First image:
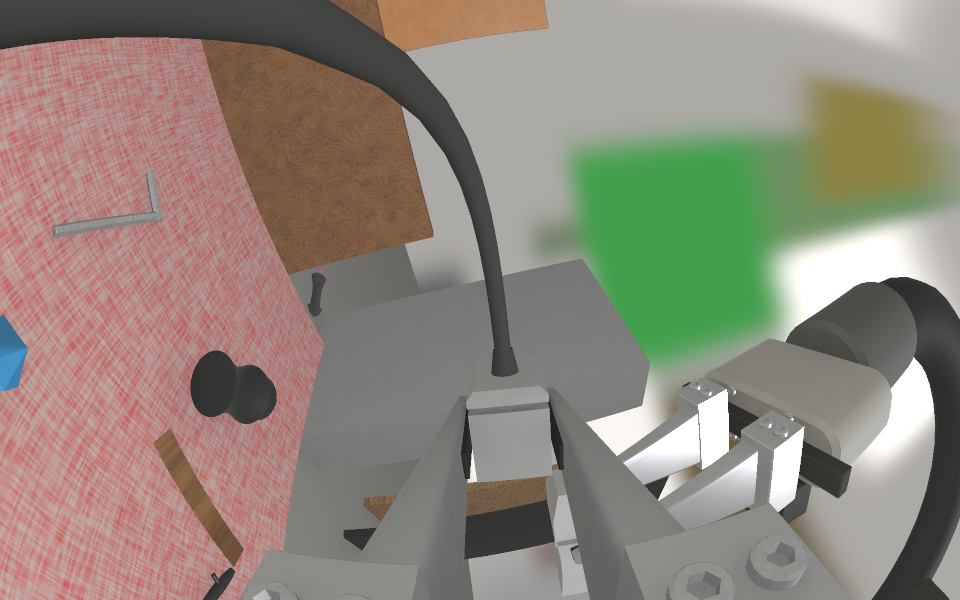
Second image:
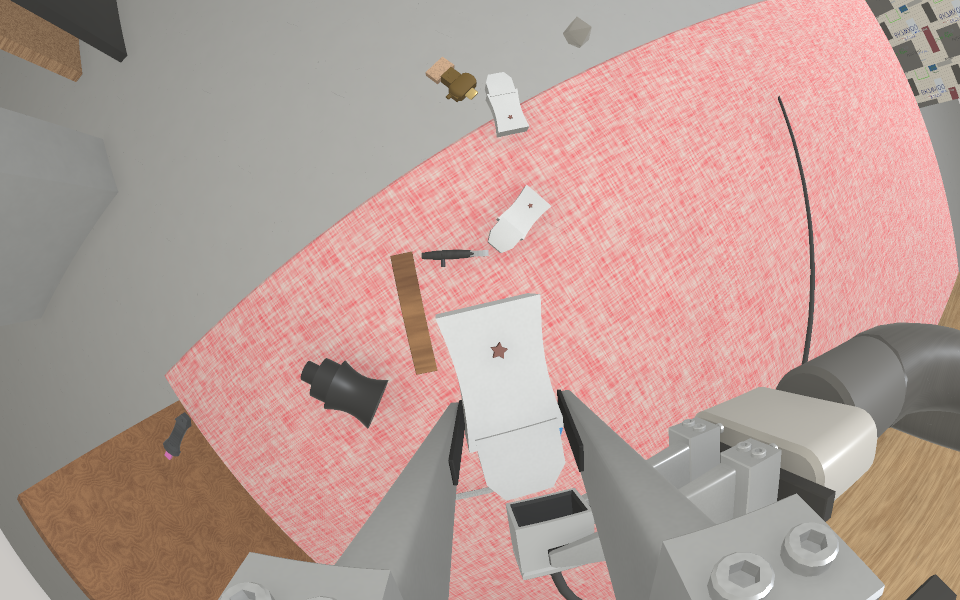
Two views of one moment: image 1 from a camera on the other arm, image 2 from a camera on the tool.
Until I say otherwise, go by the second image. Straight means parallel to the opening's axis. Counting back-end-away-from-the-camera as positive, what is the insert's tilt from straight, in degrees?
-4 degrees
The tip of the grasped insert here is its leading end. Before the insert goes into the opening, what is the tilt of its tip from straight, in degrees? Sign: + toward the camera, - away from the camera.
-4°
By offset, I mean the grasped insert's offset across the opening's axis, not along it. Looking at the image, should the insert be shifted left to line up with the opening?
No
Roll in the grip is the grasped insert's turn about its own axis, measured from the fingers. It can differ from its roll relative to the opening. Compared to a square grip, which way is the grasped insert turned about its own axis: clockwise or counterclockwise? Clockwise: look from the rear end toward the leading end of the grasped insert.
counterclockwise
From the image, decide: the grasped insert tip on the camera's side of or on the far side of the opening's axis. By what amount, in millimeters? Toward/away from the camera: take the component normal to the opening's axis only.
camera's side, 18.2 mm
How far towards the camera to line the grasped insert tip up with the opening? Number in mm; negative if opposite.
-18.2
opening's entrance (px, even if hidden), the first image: (512,452)
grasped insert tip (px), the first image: (568,480)
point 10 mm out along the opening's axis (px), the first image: (515,480)
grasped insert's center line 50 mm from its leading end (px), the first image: (573,566)
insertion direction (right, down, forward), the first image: [-0.10, -0.98, -0.17]
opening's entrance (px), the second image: (547,507)
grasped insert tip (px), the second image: (526,486)
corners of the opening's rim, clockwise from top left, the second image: (513,505), (570,491), (584,509), (521,525)
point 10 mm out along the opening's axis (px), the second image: (544,482)
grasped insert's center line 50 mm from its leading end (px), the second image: (486,311)
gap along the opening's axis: 19.1 mm
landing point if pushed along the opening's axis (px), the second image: (533,540)
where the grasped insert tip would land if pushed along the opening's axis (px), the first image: (567,429)
